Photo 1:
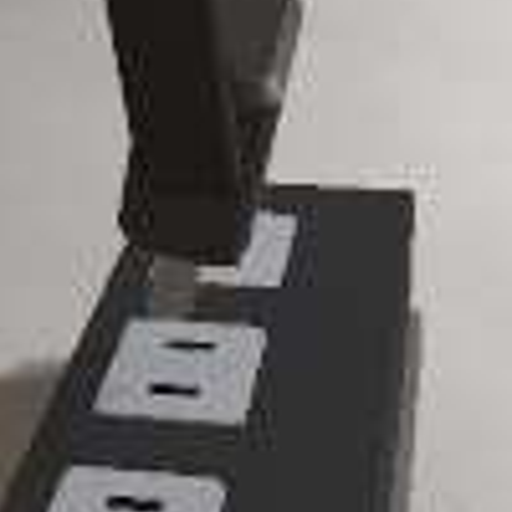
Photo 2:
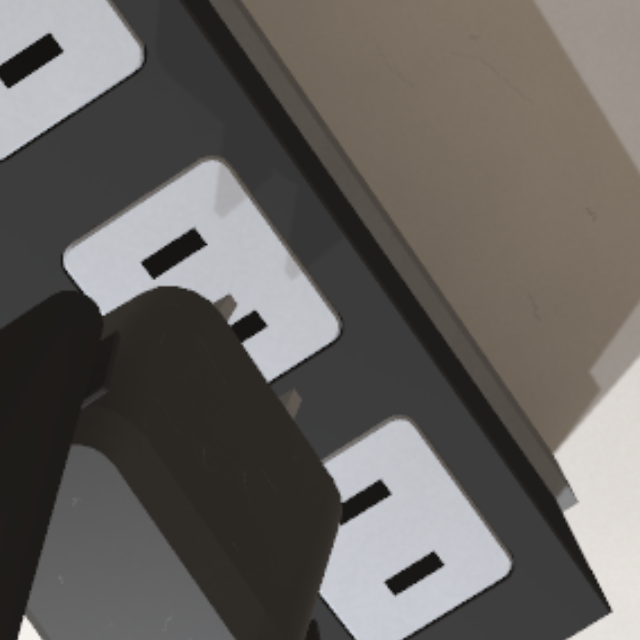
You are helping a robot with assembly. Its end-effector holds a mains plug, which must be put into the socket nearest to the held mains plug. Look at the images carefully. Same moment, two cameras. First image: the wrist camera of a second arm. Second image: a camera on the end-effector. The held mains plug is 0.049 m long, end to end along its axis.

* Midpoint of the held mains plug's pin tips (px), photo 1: [175, 288]
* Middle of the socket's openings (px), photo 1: [182, 367]
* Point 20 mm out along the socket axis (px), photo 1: [178, 249]
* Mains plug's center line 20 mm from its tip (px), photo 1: [195, 186]
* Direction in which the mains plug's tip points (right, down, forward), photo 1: [-0.14, 0.77, 0.62]
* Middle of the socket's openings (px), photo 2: [204, 294]
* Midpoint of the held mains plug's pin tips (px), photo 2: [243, 358]
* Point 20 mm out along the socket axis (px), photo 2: [216, 376]
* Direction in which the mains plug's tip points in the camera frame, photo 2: [0.20, -0.25, 0.95]
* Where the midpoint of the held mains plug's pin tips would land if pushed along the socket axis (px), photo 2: [235, 314]
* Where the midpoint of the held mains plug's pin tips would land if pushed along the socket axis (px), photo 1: [177, 352]
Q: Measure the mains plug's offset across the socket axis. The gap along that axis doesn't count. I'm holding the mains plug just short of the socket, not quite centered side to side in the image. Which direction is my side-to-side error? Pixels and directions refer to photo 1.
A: Leftward.
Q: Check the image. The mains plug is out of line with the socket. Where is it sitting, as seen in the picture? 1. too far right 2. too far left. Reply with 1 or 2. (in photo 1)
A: 2
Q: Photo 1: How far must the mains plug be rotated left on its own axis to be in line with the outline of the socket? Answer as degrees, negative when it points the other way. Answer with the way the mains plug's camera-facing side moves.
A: 1
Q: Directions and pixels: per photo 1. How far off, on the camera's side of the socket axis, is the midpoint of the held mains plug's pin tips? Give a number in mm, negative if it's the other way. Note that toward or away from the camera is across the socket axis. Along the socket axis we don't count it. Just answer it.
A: -4.4
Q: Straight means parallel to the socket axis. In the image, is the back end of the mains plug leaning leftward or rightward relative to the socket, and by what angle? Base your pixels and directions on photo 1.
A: Rightward, 10°
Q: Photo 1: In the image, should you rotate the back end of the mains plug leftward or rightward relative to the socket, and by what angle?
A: Leftward, 10°
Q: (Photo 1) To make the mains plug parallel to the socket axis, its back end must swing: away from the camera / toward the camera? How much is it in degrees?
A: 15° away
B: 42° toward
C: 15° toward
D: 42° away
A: A
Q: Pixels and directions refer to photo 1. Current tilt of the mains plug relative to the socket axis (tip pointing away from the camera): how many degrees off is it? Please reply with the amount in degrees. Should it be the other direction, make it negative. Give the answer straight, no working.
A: 15
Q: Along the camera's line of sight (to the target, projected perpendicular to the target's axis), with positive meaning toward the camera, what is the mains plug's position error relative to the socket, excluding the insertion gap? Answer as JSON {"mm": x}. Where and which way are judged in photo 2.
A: {"mm": -3.1}
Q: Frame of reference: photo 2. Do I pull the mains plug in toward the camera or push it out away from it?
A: Pull it in toward the camera, 3.1 mm.
